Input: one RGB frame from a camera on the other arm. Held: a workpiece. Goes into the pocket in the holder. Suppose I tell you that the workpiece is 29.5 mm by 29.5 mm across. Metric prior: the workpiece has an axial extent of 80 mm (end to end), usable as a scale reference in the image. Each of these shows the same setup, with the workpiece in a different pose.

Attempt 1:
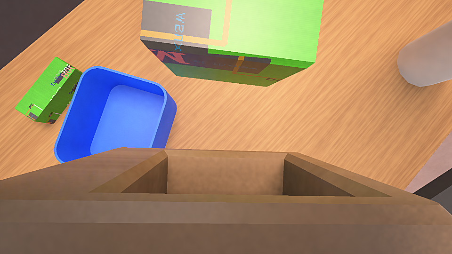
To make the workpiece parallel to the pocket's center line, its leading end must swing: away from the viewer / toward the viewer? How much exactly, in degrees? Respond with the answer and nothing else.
3° toward
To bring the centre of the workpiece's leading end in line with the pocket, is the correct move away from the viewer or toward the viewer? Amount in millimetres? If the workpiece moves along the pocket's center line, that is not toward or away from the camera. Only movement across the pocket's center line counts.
5.8 mm toward
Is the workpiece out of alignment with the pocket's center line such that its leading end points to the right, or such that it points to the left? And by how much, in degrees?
4° left
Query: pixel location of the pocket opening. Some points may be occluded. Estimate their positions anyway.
[233, 163]
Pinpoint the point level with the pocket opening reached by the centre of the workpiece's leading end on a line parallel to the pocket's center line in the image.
[221, 158]

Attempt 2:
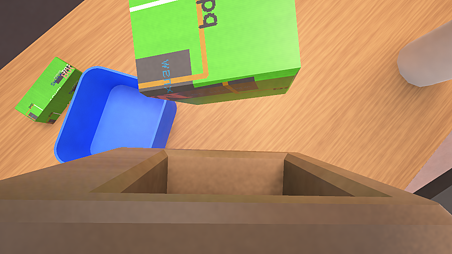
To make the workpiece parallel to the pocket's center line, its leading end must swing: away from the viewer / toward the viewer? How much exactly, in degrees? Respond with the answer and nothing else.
0°
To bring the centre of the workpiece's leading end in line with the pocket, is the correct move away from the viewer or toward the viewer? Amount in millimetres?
7.1 mm toward
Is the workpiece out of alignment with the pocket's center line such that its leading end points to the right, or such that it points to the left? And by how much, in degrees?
8° right
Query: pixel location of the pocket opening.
[233, 163]
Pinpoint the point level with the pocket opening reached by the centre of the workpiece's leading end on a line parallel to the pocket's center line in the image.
[227, 157]

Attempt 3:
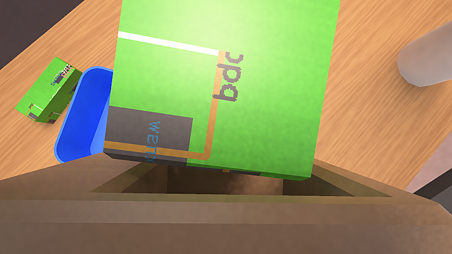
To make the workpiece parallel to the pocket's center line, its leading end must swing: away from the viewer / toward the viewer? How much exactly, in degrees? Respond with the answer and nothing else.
1° toward
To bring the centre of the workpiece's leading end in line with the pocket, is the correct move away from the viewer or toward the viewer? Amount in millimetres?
0.1 mm toward
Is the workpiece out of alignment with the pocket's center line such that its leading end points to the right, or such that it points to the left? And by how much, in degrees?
6° left
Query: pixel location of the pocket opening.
[233, 163]
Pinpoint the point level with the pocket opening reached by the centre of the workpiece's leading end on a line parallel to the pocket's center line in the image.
[208, 162]
